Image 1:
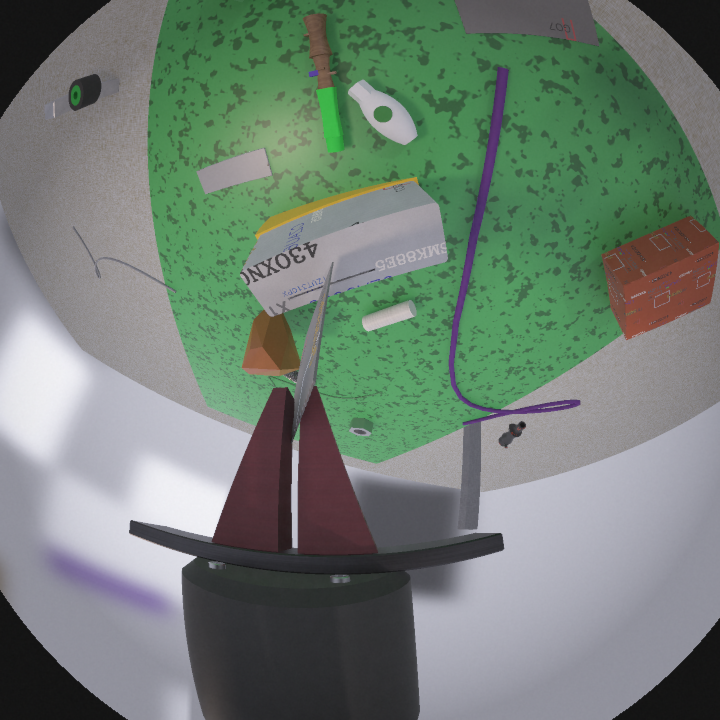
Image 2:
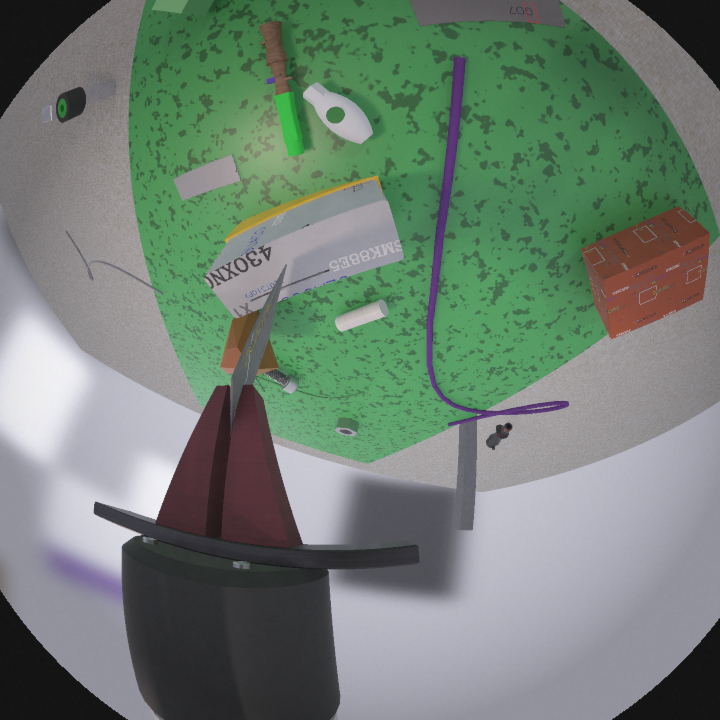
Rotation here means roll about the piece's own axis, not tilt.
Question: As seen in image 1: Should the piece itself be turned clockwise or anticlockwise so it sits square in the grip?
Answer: anticlockwise

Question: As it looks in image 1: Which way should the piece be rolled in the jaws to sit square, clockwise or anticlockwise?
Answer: anticlockwise

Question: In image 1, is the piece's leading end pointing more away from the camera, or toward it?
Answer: away
